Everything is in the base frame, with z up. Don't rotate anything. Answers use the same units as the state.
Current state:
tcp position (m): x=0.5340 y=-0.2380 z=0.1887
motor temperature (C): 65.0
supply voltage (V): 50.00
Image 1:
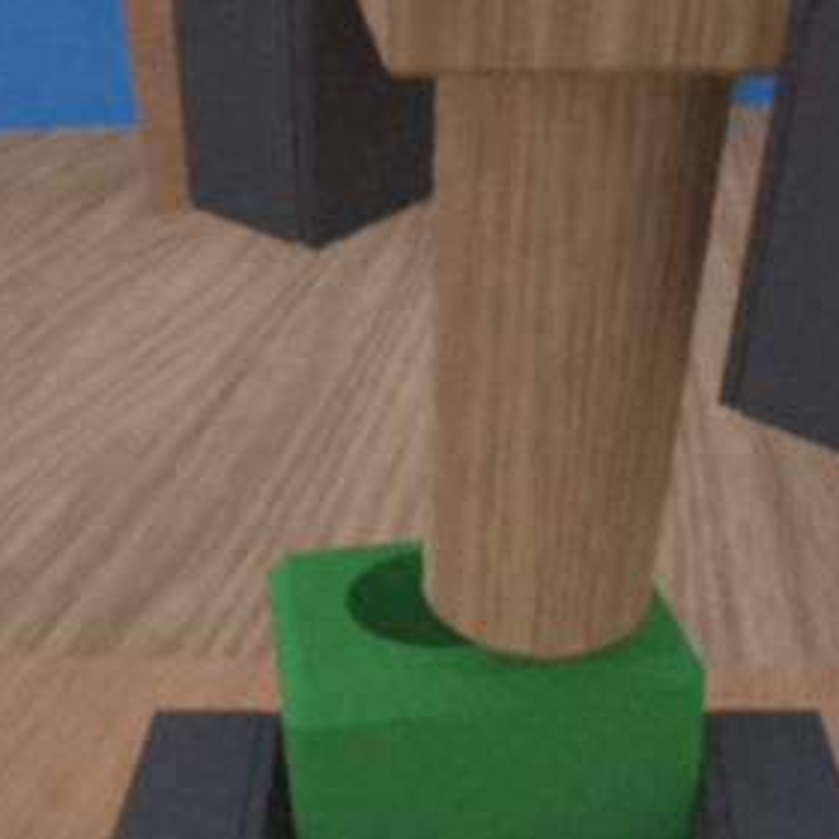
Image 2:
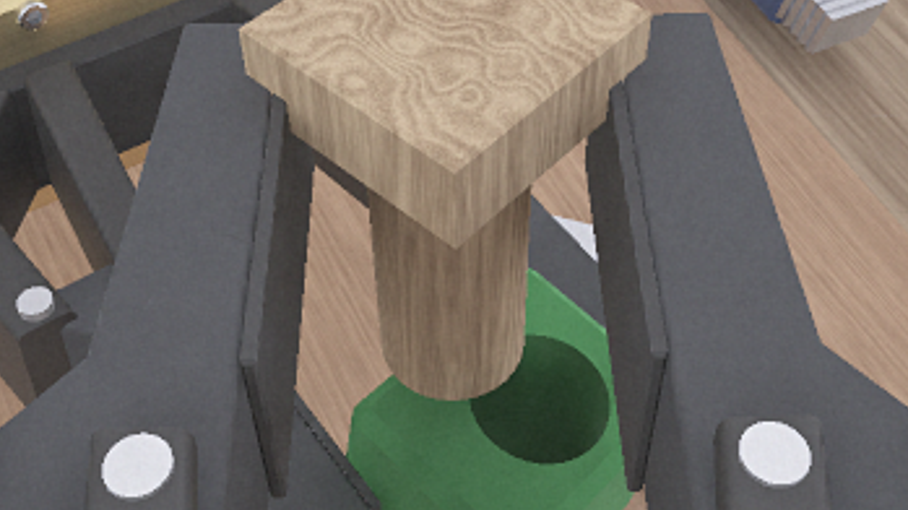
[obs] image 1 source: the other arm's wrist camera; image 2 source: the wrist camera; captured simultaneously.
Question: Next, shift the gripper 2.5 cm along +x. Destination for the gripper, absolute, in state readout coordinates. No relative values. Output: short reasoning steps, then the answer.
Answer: Now at x=0.5340 y=-0.2380 z=0.1887
Move by x=0.0250 y=0.0000 z=0.0000
x: 0.5340 + 0.0250 = 0.5590
y: -0.2380 + 0.0000 = -0.2380
z: 0.1887 + 0.0000 = 0.1887
=> x=0.5590 y=-0.2380 z=0.1887
